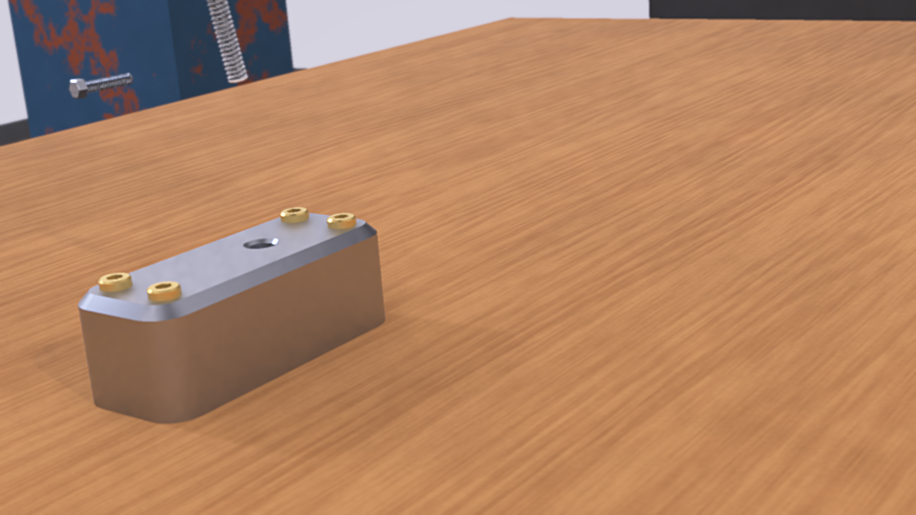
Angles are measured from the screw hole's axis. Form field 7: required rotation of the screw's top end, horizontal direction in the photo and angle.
Right, 8°

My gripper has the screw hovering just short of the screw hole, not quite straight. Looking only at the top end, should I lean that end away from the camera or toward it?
Away from the camera.

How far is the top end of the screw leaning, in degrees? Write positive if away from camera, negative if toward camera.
-6°
